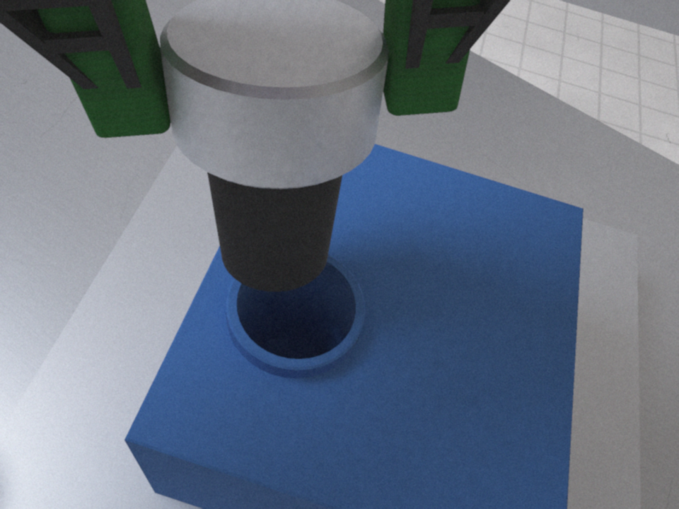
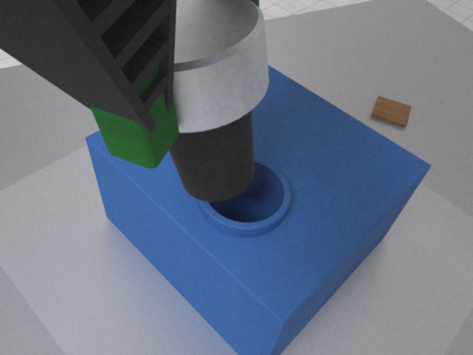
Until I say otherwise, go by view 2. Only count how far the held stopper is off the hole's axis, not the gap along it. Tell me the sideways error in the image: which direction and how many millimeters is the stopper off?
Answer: Left, 8 mm

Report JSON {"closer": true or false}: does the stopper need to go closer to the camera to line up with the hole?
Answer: {"closer": false}

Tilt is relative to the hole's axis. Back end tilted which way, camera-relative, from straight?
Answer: Away from the camera.

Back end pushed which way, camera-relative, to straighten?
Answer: Toward the camera.

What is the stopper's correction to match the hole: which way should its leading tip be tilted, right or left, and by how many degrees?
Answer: Left, 12 degrees

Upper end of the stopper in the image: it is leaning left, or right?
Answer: left
